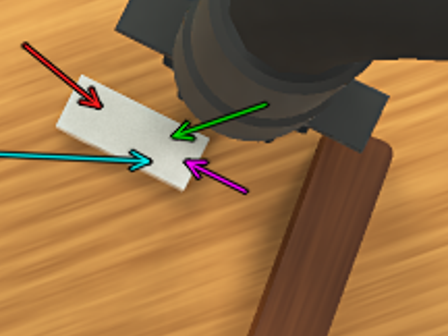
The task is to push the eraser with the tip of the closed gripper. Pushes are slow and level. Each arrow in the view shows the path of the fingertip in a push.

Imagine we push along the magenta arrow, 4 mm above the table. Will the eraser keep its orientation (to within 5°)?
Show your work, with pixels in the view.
The push goes from [245, 191] to [187, 162].
In the view, it goes mostly left.
The center of mass is at [132, 133].
The push's line passes through the center of mass.
Pushing left, through the center of mass, slides it with almost no turn.
Answer: Yes
